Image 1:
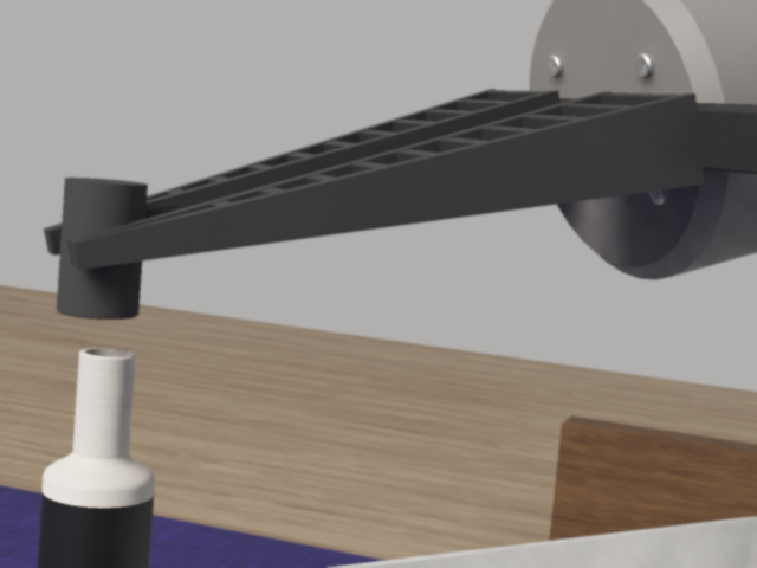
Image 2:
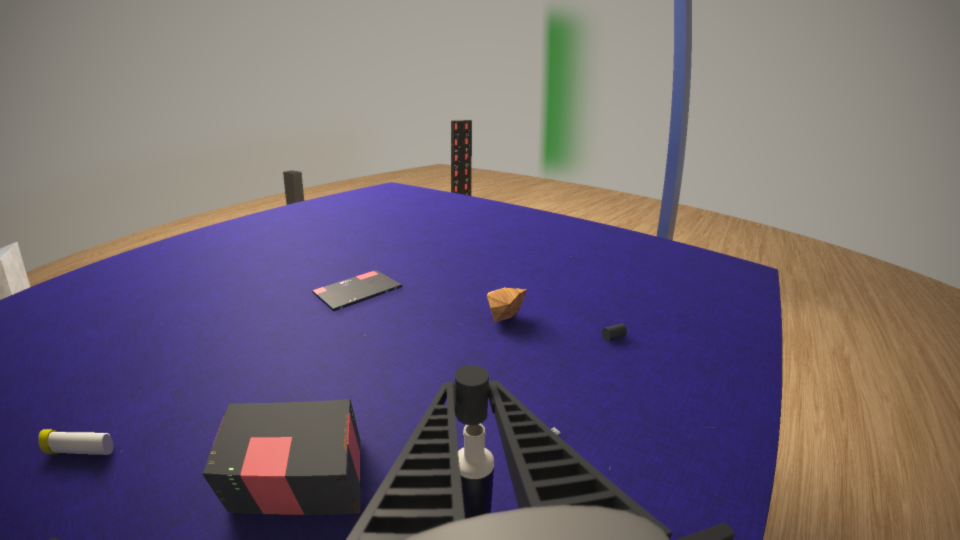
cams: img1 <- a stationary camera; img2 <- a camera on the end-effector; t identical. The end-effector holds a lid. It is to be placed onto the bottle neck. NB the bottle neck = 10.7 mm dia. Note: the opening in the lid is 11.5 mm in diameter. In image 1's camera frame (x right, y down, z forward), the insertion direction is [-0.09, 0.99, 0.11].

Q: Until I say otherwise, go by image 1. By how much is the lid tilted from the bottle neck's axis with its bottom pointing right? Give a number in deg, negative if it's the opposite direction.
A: 0
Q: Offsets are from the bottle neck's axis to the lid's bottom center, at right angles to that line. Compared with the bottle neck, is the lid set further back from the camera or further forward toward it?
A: Further forward
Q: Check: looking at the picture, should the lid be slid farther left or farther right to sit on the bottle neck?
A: Farther right
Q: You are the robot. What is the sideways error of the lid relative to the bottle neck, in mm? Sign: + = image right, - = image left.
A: -2 mm
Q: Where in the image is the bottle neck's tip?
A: (108, 352)
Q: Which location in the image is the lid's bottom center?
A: (97, 313)
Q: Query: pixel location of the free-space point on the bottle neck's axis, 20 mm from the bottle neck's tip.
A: (115, 249)
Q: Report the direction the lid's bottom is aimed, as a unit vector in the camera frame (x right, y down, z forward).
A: [-0.09, 0.99, 0.11]
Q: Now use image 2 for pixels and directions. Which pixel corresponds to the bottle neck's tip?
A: (474, 429)
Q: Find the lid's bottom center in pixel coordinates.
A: (471, 414)
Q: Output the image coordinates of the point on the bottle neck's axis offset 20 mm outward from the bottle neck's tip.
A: (474, 400)
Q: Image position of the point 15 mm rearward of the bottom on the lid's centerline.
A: (471, 391)
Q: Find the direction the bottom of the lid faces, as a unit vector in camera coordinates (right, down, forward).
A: [-0.01, 0.92, 0.39]
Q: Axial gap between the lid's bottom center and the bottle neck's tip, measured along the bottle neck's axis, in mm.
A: 8 mm
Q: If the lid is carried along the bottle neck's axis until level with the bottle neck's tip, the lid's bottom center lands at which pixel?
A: (471, 425)
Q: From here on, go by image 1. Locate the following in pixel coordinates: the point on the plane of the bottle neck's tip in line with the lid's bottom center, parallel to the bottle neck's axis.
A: (94, 353)
